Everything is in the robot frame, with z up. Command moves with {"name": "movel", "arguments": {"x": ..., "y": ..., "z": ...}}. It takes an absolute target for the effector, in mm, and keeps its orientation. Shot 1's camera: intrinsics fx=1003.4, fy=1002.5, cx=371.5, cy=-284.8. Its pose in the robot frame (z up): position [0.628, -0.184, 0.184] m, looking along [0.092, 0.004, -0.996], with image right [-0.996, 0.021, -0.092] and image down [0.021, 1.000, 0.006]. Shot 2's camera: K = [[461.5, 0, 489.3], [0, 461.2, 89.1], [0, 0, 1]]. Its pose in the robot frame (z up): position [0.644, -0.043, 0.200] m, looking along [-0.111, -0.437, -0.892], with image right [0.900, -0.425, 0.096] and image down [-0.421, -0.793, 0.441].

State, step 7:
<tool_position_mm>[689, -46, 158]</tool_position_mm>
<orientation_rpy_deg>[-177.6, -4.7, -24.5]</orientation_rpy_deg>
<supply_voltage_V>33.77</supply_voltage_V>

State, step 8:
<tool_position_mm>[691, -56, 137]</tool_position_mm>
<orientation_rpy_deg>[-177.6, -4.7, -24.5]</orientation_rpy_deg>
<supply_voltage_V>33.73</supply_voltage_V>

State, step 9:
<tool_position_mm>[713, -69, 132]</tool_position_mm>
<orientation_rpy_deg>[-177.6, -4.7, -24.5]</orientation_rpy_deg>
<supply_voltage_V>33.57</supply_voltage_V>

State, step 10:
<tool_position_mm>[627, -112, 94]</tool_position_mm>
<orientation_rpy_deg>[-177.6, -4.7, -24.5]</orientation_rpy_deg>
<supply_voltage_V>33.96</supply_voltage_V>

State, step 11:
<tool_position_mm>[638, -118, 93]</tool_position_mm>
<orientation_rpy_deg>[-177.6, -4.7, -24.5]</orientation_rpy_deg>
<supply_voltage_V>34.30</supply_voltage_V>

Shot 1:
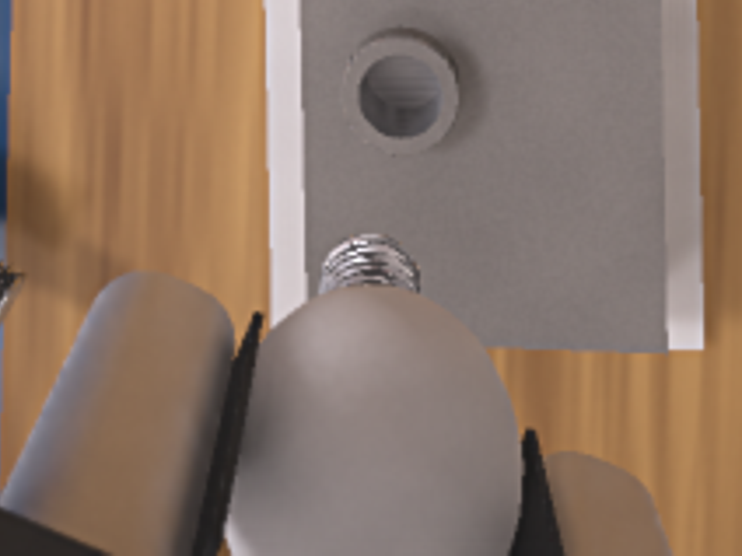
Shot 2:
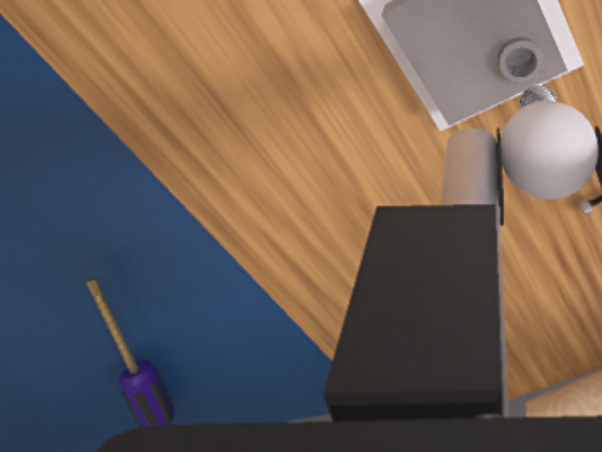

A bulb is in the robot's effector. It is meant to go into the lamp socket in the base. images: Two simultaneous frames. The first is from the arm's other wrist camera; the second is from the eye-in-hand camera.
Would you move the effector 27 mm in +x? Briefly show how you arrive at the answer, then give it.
Now at [638, -118, 93]
Move by [27, 0, 0]
x: 638 + 27 = 665
y: -118 + 0 = -118
z: 93 + 0 = 93
Answer: {"name": "movel", "arguments": {"x": 665, "y": -118, "z": 93}}

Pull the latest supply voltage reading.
34.30 V

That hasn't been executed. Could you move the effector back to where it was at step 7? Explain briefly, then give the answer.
Now at [638, -118, 93]
Move by [51, 72, 65]
x: 638 + 51 = 689
y: -118 + 72 = -46
z: 93 + 65 = 158
Answer: {"name": "movel", "arguments": {"x": 689, "y": -46, "z": 158}}
